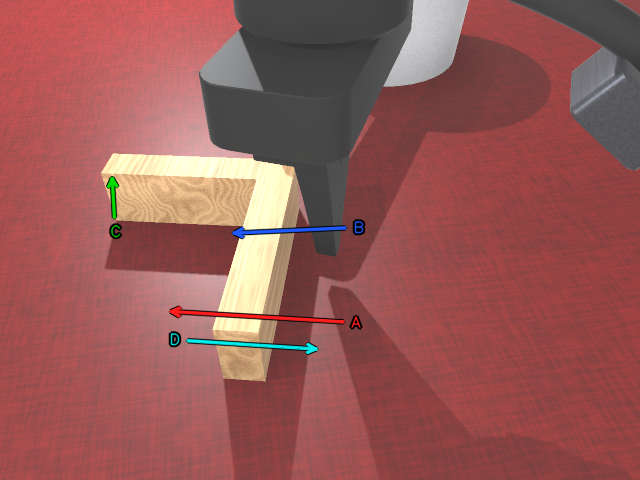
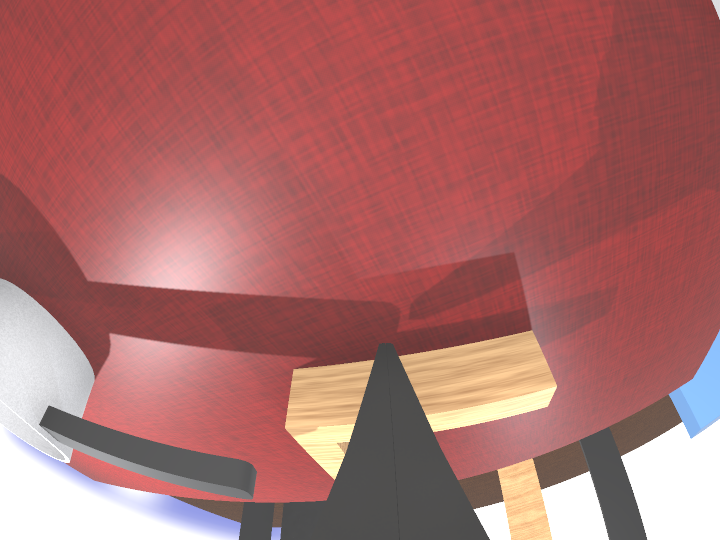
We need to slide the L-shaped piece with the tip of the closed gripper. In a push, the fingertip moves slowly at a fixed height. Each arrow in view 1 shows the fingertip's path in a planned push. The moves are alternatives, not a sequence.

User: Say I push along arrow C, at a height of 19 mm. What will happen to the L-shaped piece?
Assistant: It slides, and turns clockwise by about 10° (seen from above).

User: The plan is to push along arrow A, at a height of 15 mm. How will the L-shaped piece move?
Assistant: It slides, and turns clockwise by about 30° (seen from above).
